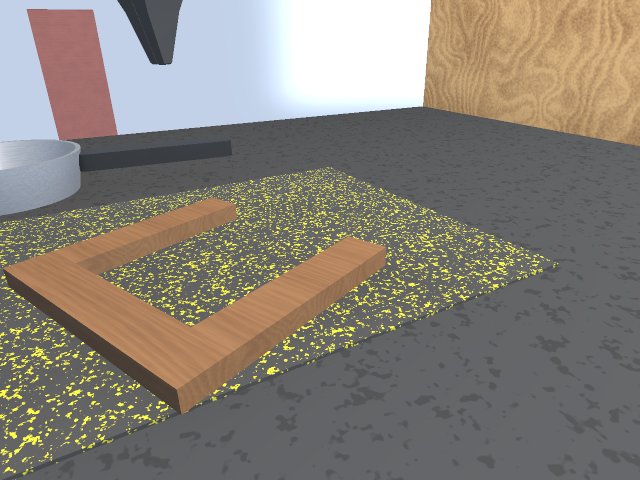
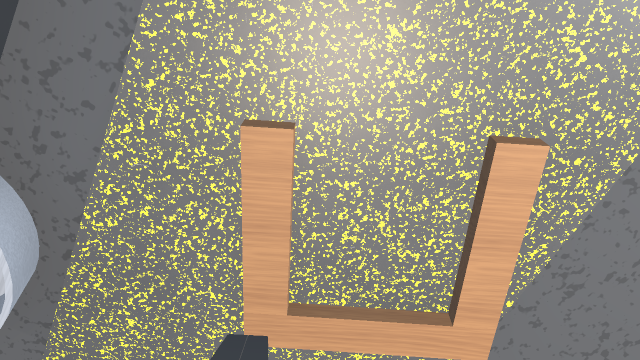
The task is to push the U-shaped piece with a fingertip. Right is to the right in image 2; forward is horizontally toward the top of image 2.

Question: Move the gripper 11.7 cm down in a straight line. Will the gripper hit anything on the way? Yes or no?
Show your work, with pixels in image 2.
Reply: Path of the gripper's tip: [248, 339] to [286, 180]
Height above the table: 10.0 cm to -1.6 cm
After 9.0 cm, a finger hits the U-shaped piece at [271, 205].
Answer: Yes
